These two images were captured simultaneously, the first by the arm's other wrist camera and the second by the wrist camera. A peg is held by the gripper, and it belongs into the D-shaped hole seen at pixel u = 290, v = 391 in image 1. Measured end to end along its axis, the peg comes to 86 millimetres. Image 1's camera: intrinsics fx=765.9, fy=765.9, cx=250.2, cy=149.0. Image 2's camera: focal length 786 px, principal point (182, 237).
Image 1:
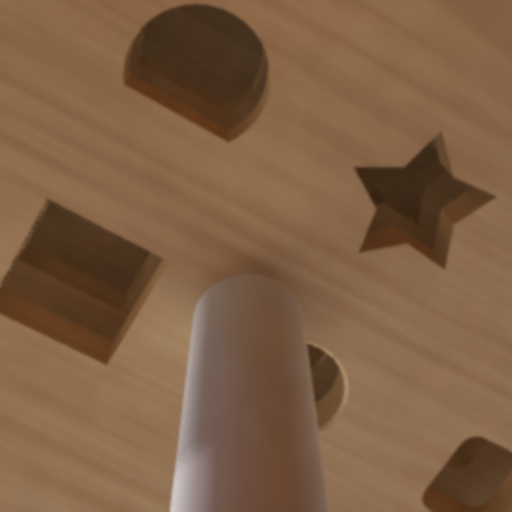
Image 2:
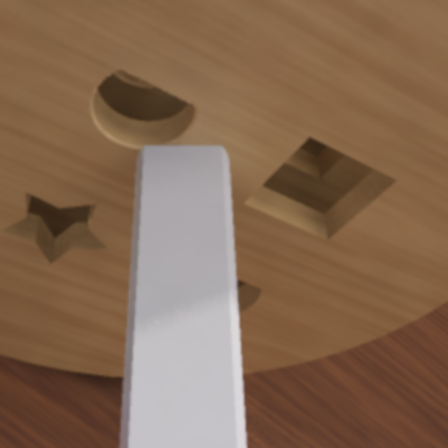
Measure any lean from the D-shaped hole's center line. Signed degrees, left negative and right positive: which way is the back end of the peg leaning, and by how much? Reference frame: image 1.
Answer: -2°
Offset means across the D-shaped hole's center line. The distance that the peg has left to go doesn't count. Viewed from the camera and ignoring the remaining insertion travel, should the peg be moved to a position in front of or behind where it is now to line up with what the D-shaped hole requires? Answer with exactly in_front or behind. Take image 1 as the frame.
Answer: behind
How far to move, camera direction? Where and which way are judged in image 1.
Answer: 13.9 mm away from the camera.
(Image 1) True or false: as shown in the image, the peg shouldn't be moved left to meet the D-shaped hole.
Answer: True
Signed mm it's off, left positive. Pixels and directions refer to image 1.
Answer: 5.8 mm
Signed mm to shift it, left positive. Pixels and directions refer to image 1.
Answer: -5.8 mm
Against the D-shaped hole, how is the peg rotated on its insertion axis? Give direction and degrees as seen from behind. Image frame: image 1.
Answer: Anticlockwise 31°
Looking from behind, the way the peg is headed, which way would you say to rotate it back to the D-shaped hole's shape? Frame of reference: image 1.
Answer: Clockwise.
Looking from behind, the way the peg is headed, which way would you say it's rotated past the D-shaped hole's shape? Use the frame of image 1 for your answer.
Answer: Counterclockwise.
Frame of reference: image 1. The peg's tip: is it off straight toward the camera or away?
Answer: Toward, by 2°.
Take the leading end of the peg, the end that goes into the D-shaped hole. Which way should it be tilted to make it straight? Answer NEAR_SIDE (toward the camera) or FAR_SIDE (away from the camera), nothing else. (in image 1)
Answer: FAR_SIDE
